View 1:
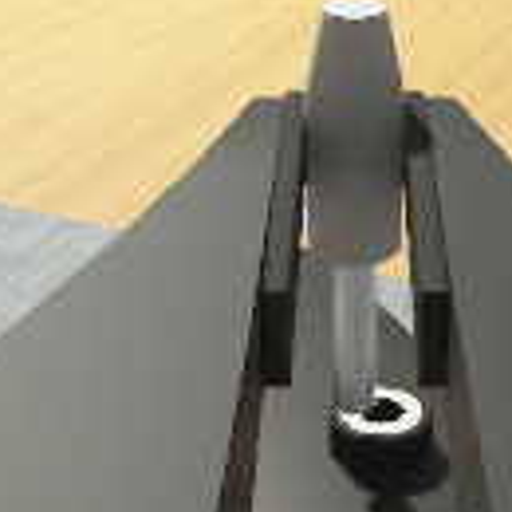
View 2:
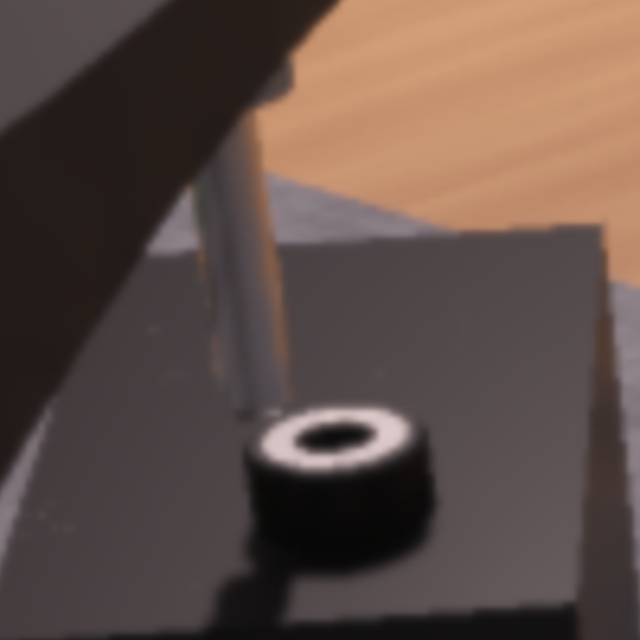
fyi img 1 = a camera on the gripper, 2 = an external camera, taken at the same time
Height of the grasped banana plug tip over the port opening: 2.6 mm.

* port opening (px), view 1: [381, 411]
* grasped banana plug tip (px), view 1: [354, 407]
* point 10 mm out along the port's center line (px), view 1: [382, 326]
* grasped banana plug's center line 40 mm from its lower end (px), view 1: [354, 10]
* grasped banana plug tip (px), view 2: [259, 409]
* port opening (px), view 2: [335, 438]
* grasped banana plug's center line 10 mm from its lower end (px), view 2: [234, 235]
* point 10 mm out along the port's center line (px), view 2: [312, 265]
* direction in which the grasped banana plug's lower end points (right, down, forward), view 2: [0.06, 0.89, 0.46]
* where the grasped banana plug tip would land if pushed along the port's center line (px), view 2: [265, 453]
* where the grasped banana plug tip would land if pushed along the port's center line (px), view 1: [354, 429]
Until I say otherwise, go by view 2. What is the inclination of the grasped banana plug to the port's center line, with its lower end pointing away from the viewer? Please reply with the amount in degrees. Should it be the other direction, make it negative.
0
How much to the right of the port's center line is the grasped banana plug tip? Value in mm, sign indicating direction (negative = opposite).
-4
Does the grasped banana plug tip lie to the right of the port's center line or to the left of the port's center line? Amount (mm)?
left, 4 mm
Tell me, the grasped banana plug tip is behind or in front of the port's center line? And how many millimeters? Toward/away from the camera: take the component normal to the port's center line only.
in front, 1 mm
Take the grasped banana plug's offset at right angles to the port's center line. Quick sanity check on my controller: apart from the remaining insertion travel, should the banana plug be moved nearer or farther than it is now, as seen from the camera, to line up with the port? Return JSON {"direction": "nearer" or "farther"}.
{"direction": "farther"}
